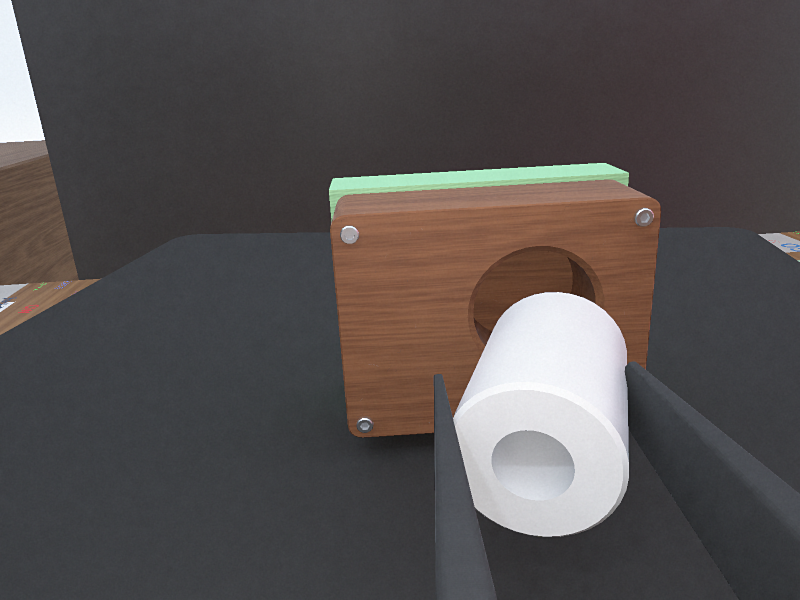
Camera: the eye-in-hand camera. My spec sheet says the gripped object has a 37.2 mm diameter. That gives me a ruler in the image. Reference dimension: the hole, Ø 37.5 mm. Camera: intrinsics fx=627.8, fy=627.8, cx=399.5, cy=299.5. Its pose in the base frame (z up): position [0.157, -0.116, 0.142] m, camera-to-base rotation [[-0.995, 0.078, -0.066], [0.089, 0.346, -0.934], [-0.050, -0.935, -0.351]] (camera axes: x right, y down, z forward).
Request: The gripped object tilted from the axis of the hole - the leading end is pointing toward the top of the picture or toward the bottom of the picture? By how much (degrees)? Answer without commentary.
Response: 1° up
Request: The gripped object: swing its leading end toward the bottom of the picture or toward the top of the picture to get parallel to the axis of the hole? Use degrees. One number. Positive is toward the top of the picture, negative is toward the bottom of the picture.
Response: -1
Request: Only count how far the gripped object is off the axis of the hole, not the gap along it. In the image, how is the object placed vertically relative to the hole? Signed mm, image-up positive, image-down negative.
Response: -5.9 mm
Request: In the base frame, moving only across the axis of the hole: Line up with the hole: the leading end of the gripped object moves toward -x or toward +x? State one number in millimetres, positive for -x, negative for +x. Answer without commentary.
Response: -1.4
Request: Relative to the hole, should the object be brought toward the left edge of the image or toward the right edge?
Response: It should be brought toward the left edge.
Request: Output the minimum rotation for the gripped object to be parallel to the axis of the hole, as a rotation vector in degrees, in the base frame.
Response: [0, 0, 21]
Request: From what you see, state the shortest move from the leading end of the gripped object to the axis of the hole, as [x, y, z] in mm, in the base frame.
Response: [1.4, -0.1, 6.0]
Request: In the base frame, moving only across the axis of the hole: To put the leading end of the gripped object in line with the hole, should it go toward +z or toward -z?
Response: +z
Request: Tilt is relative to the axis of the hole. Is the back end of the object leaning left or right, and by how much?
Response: Left, 20°
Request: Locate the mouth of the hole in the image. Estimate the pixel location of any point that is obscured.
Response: (536, 312)
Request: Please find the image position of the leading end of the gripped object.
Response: (556, 355)
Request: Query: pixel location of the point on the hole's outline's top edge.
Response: (541, 252)
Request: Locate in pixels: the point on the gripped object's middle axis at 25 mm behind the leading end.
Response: (546, 399)
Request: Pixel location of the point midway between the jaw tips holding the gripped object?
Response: (533, 395)
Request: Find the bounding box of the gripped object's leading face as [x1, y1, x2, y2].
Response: [490, 292, 626, 413]
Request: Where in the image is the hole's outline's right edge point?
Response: (597, 311)
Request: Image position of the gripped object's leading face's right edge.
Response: (626, 364)
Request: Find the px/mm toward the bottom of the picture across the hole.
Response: 3.1
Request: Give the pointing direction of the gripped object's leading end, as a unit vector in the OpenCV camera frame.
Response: [0.31, -0.35, 0.88]
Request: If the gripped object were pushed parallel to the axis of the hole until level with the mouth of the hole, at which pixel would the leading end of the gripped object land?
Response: (540, 330)
